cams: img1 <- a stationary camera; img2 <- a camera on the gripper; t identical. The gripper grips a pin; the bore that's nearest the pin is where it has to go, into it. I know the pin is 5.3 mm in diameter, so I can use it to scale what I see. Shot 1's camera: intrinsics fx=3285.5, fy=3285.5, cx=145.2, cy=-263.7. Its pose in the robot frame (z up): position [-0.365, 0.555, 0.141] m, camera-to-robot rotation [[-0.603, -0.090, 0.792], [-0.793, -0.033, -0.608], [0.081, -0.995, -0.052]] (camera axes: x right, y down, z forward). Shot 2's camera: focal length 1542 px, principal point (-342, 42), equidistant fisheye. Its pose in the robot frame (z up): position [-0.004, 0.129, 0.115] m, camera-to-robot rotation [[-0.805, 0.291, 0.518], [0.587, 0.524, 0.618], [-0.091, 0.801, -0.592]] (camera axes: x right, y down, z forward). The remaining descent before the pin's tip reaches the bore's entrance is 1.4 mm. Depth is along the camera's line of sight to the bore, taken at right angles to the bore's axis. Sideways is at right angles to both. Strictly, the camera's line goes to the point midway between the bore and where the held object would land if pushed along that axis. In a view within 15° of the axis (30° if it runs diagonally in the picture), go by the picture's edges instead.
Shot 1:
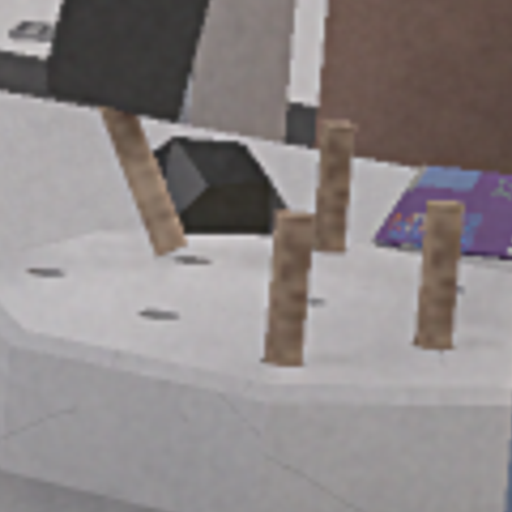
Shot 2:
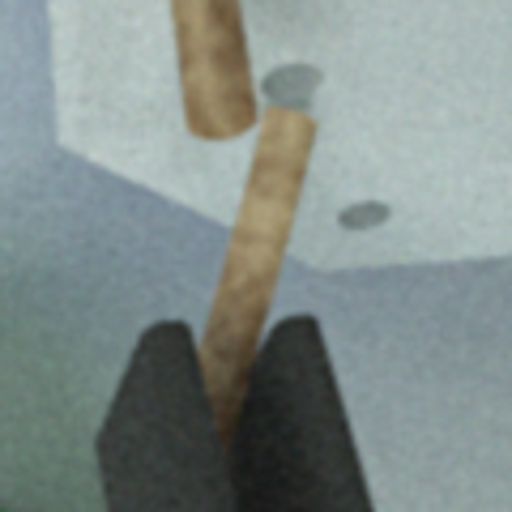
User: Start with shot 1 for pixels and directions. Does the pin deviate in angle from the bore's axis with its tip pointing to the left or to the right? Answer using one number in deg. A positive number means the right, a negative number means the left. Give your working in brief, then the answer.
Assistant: Tip at (172, 250)
20 mm back along its center line: (124, 127)
If it were straight, that would be at (183, 120)
The difference has a component of 58.6 px to the left
At about 6.59 px/mm, that's 58.6 / 6.59 = 8.9 mm
Its rear end leans asin(8.9 / 20) = 26° that way, so its tip points to the right
Final answer: 26
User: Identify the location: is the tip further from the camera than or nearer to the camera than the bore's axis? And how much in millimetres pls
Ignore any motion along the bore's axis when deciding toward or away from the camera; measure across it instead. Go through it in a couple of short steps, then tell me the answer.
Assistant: Shot 1: tip at (172, 250), bore at (192, 260)
Shot 2: tip at (291, 116), bore at (291, 82)
Let g be the gap along the axis, d the offset away from shot 1's camera, and s the offset to the right in shot 1
s ≈ -3.2 mm
In shot 1 it looks 1.2 mm out along the axis: 0.98 g + 0.21 d = 1.2
In shot 2 it looks -0.5 mm across the axis (right is positive): -0.89 d + 0.47 s = -0.5
Solving: g = 1.5 mm, d = -1.1 mm
Final answer: 1.1 mm nearer
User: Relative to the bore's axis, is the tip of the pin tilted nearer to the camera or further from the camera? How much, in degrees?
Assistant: 14° nearer
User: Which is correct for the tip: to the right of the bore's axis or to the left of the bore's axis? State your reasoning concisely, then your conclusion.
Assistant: Tip at (172, 250), bore at (192, 260)
Gap along the axis ≈ 1.4 mm
Pushed straight in, it lands at (171, 260)
Its miss has a component of 20.8 px to the left
Scale that way ≈ 6.6 px/mm
Offset = 20.8 / 6.6 = 3.2 mm
Final answer: left
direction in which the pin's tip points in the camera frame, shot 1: [0.37, 0.91, -0.18]
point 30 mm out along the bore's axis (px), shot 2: (337, 391)
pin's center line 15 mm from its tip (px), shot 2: (249, 276)
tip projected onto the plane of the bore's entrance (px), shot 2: (289, 103)
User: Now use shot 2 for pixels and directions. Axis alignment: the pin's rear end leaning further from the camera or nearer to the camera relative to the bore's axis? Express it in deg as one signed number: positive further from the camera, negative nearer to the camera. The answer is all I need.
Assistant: 19
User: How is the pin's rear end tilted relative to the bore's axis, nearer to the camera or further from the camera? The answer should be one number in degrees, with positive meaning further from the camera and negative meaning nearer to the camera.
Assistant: 19
